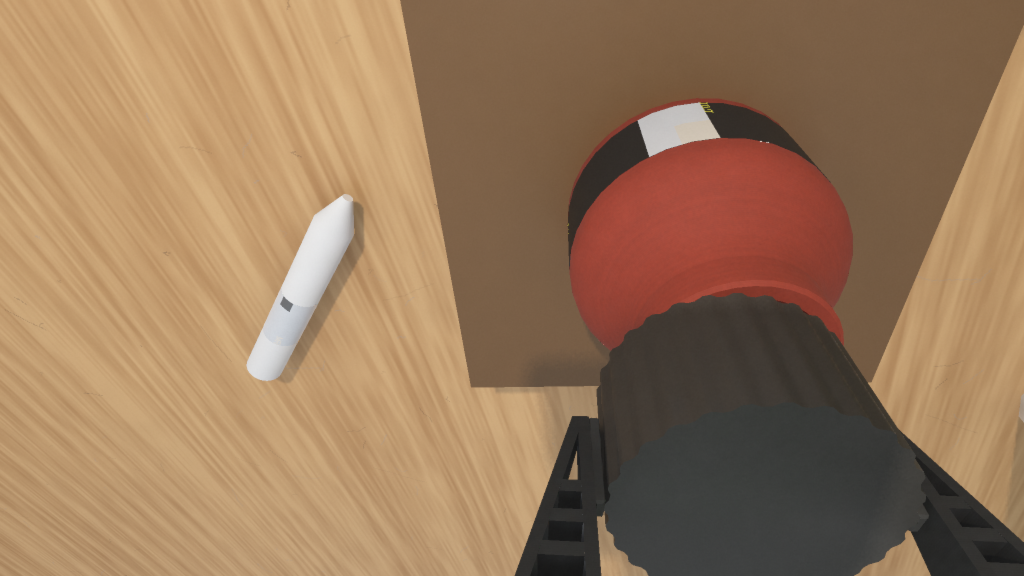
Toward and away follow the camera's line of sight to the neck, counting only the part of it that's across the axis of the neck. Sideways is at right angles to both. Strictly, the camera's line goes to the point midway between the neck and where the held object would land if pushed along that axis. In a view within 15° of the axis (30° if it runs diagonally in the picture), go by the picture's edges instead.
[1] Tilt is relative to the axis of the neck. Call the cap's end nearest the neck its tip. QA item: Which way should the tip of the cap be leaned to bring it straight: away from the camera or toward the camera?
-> The tip should be leaned 5° toward the camera.
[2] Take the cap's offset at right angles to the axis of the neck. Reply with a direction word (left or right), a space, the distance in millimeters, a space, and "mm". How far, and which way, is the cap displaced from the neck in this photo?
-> left 6.3 mm
